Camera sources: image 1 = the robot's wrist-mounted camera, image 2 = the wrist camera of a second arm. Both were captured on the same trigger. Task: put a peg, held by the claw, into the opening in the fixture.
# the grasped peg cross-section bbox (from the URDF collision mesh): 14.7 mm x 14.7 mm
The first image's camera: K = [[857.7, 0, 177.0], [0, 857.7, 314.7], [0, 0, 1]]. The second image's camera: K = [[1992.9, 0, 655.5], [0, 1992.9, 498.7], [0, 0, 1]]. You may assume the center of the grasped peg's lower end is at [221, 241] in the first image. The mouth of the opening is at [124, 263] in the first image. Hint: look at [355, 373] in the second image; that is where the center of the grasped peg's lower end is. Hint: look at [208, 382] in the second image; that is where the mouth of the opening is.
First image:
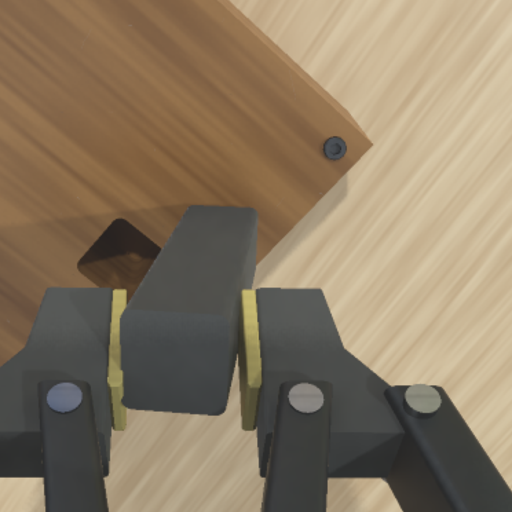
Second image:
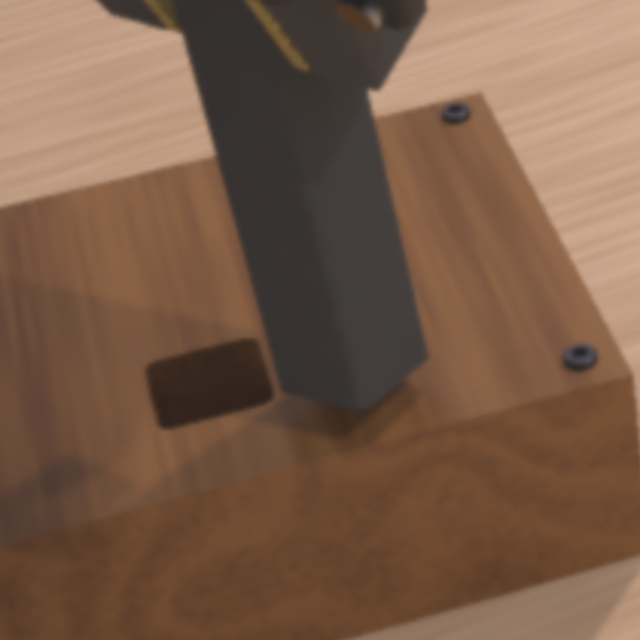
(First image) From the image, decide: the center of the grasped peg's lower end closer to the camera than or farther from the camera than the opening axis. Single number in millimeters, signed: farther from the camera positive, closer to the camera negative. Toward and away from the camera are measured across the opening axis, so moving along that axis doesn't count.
-8

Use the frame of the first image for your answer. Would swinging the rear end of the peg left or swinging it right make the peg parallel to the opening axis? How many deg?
Right, 8°

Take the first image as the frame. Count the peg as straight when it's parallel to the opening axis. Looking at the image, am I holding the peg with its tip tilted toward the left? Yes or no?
No

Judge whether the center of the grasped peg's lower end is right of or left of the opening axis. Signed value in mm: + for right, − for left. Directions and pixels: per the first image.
+20

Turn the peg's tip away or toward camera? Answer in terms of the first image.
toward

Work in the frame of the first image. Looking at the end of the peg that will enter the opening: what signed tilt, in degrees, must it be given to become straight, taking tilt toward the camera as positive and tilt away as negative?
5°
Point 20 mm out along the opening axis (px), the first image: [116, 302]
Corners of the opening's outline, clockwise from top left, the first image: [119, 214], [176, 260], [129, 310], [73, 267]
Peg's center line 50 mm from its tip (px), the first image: [188, 324]
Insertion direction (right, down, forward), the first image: [0.02, -0.43, 0.90]
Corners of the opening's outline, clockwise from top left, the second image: [142, 363], [256, 334], [277, 401], [158, 433]
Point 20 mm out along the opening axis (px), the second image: [172, 258]
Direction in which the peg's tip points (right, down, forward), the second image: [0.13, 0.82, 0.55]
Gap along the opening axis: 4 mm
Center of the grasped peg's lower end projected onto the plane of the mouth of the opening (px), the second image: [360, 395]
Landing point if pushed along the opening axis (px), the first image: [220, 235]

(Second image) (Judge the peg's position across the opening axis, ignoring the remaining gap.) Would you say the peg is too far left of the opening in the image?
No
